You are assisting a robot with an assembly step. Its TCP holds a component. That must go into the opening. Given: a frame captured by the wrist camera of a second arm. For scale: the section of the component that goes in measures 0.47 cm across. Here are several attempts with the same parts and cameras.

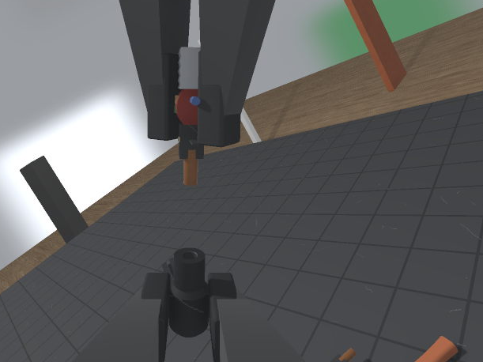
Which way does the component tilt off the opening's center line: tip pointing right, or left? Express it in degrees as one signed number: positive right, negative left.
0
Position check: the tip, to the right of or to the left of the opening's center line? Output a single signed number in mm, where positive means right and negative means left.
0.1
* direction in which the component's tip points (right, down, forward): [-0.02, 0.99, 0.10]
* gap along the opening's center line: 24.8 mm

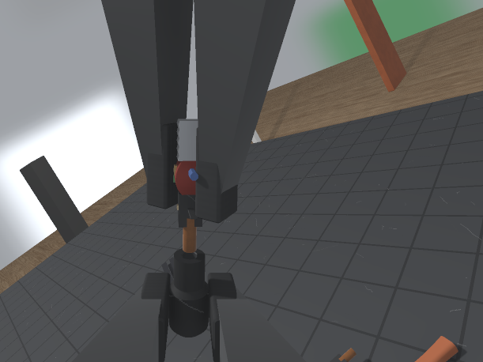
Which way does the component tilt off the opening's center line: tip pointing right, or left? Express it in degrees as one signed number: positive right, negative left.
0
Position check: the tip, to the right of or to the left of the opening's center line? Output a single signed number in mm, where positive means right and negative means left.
0.0
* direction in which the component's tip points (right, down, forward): [-0.01, 1.00, 0.09]
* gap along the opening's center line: 1.9 mm

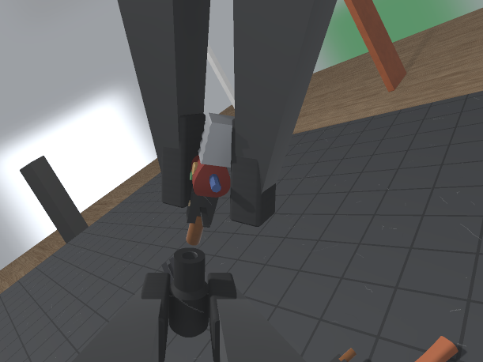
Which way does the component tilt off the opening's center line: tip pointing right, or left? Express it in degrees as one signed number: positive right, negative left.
-11
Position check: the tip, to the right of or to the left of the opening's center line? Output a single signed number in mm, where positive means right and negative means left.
1.1
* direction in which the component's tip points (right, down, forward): [-0.19, 0.90, 0.39]
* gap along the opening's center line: 6.5 mm

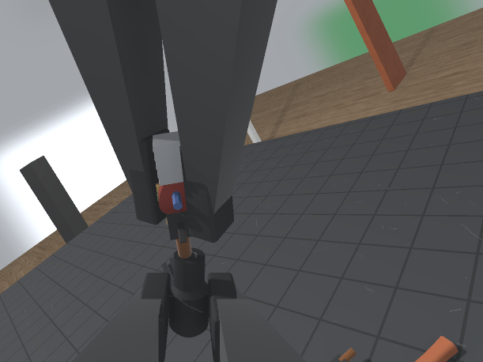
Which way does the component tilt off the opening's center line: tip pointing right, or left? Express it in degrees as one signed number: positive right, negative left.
7
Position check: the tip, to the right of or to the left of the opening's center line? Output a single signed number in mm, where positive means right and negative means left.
-1.5
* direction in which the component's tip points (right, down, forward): [0.11, 0.90, 0.42]
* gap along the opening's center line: 0.9 mm

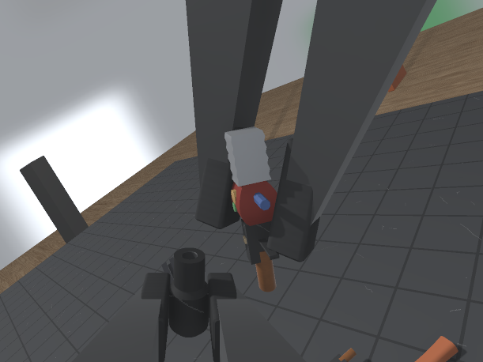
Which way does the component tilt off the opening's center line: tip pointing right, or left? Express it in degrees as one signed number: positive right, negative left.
10
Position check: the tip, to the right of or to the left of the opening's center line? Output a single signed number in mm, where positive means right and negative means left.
23.8
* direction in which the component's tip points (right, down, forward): [0.18, 0.97, 0.14]
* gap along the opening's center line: 2.0 mm

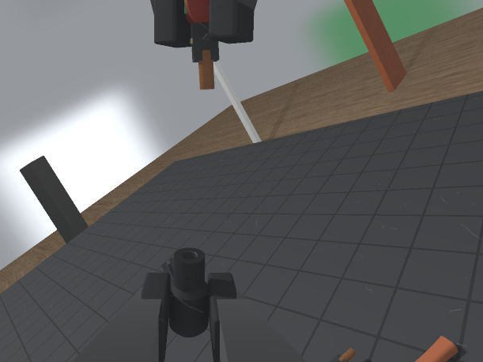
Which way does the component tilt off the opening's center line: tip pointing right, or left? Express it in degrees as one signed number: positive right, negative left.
4
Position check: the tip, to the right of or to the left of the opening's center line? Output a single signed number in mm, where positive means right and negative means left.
5.1
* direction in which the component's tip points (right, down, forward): [0.06, 1.00, 0.05]
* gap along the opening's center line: 56.0 mm

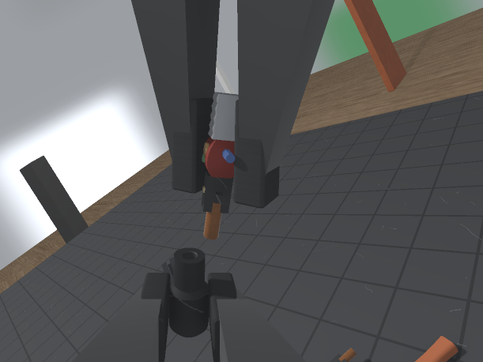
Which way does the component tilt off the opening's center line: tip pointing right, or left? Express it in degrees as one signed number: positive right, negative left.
-6
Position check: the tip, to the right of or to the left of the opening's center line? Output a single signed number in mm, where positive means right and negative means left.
6.8
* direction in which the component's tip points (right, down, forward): [-0.12, 0.98, 0.16]
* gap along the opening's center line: 10.8 mm

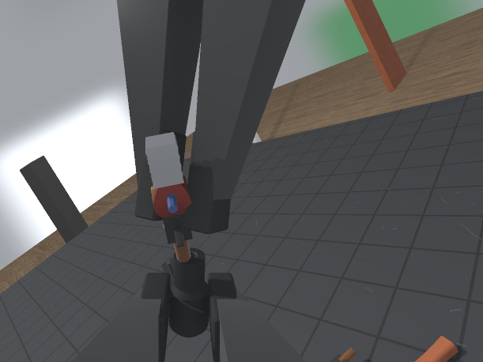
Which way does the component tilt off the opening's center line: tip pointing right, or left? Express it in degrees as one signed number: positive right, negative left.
9
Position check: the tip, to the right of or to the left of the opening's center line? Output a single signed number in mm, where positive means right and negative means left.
-1.9
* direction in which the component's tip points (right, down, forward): [0.14, 0.90, 0.42]
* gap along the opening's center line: 1.0 mm
